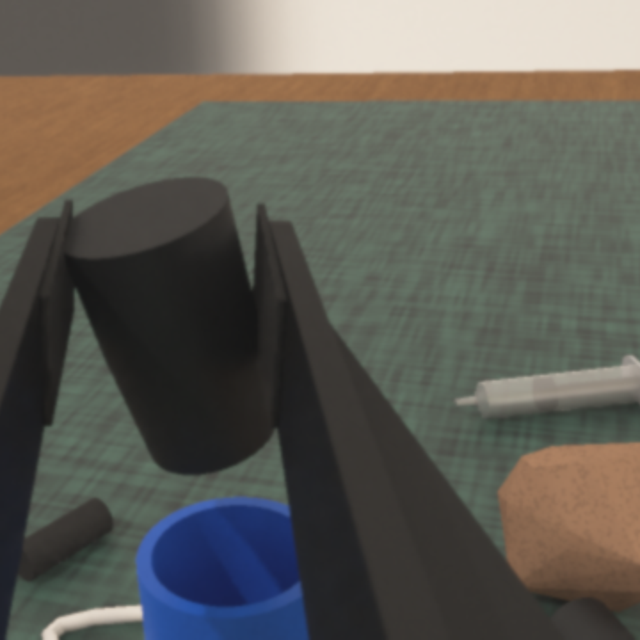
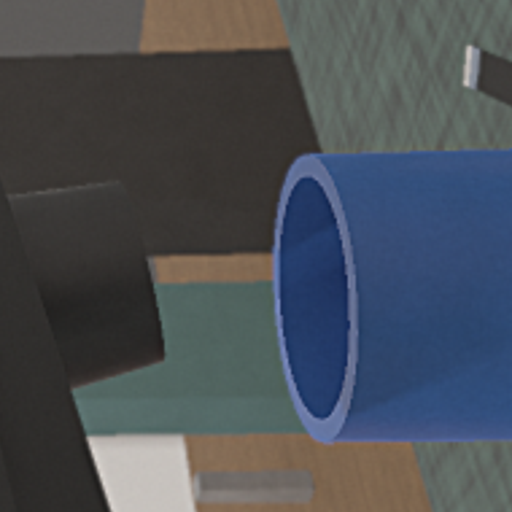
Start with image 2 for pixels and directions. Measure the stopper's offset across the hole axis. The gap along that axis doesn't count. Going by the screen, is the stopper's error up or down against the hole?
The error is up on the screen.

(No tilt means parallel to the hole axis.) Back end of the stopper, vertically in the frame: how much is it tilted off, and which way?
11°, down

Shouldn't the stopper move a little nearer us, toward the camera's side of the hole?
Yes

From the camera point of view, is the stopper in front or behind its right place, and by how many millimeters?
Behind, 6.9 mm

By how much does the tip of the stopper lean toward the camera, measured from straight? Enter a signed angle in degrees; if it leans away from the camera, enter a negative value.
3°

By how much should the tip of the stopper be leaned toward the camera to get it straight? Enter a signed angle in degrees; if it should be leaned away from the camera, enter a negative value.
-3°

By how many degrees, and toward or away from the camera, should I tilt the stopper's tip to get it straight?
3 degrees, away from the camera.
